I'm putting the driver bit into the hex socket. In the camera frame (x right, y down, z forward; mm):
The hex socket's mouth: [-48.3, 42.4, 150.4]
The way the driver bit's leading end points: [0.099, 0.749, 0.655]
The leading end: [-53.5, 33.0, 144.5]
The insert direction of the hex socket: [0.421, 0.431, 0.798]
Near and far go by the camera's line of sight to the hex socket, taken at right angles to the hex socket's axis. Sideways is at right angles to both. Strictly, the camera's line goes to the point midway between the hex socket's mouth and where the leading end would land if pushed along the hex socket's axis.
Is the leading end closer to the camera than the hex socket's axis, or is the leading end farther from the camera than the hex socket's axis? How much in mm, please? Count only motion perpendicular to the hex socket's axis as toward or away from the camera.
farther, 2 mm
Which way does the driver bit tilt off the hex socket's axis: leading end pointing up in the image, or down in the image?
down
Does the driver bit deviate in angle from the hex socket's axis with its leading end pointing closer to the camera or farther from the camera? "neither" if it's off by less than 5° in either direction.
farther
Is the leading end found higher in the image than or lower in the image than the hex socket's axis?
higher
